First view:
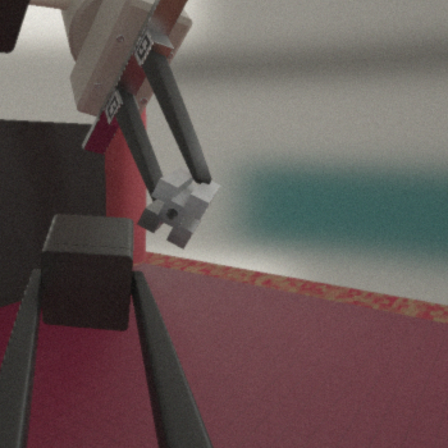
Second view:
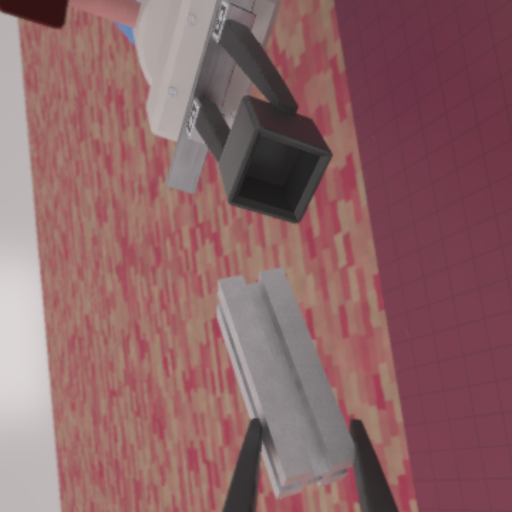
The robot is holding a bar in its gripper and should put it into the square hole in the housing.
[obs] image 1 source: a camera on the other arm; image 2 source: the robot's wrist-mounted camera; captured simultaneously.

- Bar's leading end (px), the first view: (171, 214)
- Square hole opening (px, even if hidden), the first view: (92, 250)
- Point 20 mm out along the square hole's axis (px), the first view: (96, 225)
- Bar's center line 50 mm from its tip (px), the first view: (188, 197)
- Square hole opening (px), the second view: (279, 178)
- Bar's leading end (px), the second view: (248, 292)
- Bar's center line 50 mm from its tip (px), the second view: (301, 437)
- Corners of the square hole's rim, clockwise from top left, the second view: (262, 138), (321, 158), (295, 215), (238, 198)
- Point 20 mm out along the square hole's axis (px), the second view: (292, 211)
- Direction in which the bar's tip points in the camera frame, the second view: [-0.31, -0.86, 0.41]
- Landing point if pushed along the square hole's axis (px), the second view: (237, 248)
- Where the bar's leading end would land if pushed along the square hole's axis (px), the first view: (176, 245)
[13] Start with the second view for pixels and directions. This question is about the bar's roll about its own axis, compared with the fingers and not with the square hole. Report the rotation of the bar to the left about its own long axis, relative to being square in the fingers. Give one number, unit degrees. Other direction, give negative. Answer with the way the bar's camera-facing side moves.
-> -8
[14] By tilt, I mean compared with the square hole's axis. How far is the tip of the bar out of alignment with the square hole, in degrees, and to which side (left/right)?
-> 3 degrees, left
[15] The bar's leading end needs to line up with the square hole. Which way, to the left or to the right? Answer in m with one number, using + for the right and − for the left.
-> +0.0203
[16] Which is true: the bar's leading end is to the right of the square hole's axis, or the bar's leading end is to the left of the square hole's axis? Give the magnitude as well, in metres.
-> Left, 0.0203 m
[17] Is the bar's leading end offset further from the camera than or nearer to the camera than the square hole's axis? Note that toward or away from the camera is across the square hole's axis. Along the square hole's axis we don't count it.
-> Further
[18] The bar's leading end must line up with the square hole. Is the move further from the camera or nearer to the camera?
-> Nearer
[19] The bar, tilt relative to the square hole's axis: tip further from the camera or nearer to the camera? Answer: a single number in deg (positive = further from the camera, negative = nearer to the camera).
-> -20
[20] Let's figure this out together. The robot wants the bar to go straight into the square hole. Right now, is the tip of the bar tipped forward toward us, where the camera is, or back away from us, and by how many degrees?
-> Forward toward us, 20 degrees.
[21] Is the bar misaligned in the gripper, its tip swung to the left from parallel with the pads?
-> Yes
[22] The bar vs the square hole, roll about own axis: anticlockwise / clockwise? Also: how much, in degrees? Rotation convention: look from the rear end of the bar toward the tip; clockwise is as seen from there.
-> Anticlockwise, 21°
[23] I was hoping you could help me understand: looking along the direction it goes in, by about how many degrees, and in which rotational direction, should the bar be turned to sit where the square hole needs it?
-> 21° clockwise
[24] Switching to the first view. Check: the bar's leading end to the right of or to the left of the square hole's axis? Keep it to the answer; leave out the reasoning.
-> Right
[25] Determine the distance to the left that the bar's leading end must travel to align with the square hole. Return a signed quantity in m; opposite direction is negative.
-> +0.0279
